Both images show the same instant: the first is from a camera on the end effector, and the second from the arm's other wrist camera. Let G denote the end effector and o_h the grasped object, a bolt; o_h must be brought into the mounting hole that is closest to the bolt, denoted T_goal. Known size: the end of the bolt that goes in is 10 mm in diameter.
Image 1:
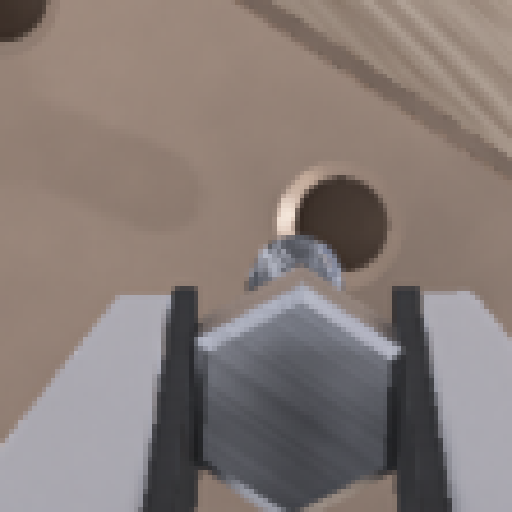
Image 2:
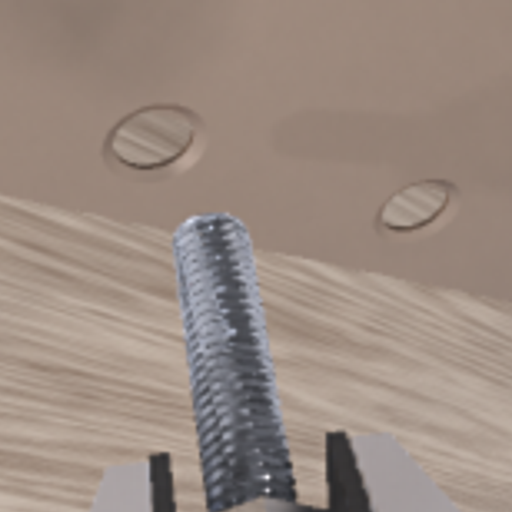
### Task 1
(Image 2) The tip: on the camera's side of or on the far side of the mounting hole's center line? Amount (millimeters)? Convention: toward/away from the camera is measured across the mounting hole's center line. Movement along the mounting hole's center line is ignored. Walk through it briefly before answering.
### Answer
Tip at (210, 236), mounting hole at (155, 145)
Gap along the axis ≈ 20.6 mm
Pushed straight in, it lands at (173, 126)
Its miss has a component of 12.5 px towards the camera
Scale that way ≈ 5.01 px/mm
Offset = 12.5 / 5.01 = 2.5 mm
=> camera's side, 2.5 mm

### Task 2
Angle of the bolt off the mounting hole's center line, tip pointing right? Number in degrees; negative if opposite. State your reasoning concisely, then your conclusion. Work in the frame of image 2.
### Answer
Tip at (210, 236)
30 mm back along its center line: (242, 443)
If it were straight, that would be at (278, 439)
The difference has a component of 35.1 px left
At about 9.17 px/mm, that's 35.1 / 9.17 = 3.8 mm
Its tail end leans asin(3.8 / 30) = 7° that way, so its tip points right
=> 7

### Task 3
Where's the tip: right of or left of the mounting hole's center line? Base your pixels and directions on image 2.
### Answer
right

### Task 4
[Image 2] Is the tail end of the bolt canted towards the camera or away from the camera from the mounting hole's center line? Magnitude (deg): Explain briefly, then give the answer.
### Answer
If it were straight, the bolt would be seen about 51° from end-on
It's seen about 49° from end-on
Its tail end leans 51 - 49 = 2° towards the camera, so its tip points away from the camera
=> towards, 2°
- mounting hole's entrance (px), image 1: (340, 225)
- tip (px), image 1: (295, 279)
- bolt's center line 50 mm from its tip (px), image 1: (296, 407)
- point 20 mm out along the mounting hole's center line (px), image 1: (321, 250)
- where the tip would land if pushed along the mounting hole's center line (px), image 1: (318, 250)
